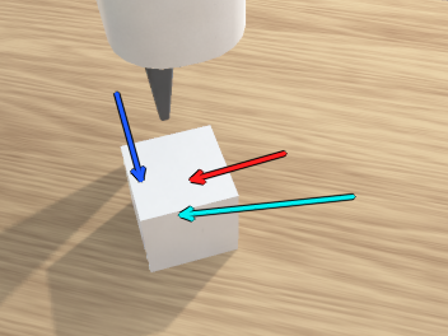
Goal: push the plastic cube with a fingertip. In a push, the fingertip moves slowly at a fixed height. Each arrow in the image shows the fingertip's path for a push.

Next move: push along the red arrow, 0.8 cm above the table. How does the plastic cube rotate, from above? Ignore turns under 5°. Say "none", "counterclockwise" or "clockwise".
counterclockwise
